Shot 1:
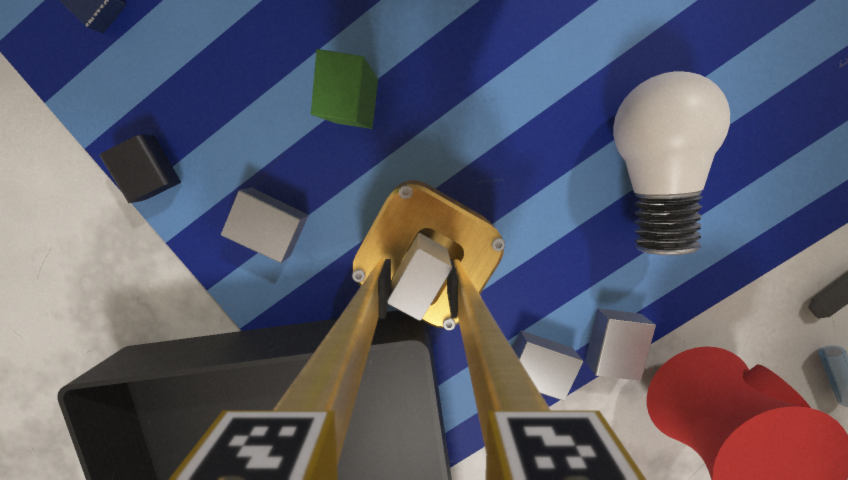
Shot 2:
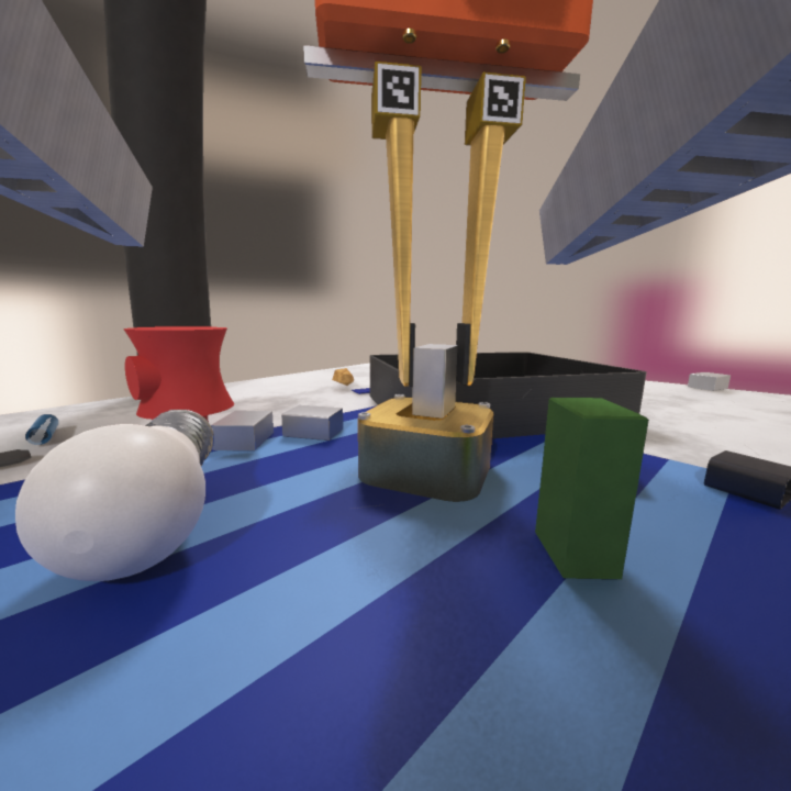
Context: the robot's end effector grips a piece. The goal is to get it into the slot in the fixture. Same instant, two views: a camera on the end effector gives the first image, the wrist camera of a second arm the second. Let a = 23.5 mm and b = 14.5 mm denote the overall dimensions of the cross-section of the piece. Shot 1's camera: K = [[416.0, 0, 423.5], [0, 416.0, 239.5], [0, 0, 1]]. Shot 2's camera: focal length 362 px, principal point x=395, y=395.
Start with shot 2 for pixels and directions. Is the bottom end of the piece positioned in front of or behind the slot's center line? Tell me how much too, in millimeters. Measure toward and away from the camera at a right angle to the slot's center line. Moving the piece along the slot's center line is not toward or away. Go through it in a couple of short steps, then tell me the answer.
Shot 2: leading end at x=434, y=410, slot at x=427, y=410
Shot 1: leading end at x=420, y=263, slot at x=427, y=267
Let g be the gap along the axis, d the offset away from shot 2's camera, and s the offset to the right in shot 2
s ≈ 3.5 mm
In shot 2 it looks -0.1 mm out along the axis: 0.97 g + 0.26 d = -0.1
In shot 1 it looks -1.8 mm out along the axis: 0.27 g + 0.93 d - 0.25 s = -1.8
Solving: g = 0.2 mm, d = -1.0 mm
Answer: In front, 1.0 mm
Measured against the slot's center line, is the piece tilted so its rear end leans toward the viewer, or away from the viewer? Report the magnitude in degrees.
0 degrees
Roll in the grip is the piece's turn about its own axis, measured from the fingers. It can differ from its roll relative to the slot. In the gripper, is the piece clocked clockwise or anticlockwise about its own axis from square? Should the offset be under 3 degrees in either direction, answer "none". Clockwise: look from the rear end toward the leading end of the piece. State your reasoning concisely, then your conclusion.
Across its leading end, its midline runs from x=419, y=408 to x=449, y=412
Square in the fingers, that would run from x=419, y=410 to x=449, y=410
So it's rolled about 30° clockwise
Answer: Clockwise
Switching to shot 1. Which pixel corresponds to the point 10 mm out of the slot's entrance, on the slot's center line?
x=427, y=274
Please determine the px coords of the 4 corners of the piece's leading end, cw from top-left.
x=418, y=232, x=448, y=248, x=421, y=294, x=392, y=278
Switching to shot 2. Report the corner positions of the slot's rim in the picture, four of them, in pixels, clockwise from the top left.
x=392, y=415, x=415, y=400, x=457, y=405, x=441, y=421
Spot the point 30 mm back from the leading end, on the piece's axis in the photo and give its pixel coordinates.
x=436, y=346
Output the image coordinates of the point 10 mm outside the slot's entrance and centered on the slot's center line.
x=427, y=389
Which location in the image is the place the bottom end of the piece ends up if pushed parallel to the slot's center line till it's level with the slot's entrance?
x=434, y=410
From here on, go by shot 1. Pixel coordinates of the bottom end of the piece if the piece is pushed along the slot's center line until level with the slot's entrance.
x=420, y=263
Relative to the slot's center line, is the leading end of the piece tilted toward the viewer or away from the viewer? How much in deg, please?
0 degrees
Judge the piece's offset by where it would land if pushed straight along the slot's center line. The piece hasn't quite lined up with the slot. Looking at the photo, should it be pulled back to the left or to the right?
It should be pulled back to the right.
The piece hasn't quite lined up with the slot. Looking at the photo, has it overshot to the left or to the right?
It has overshot to the left.
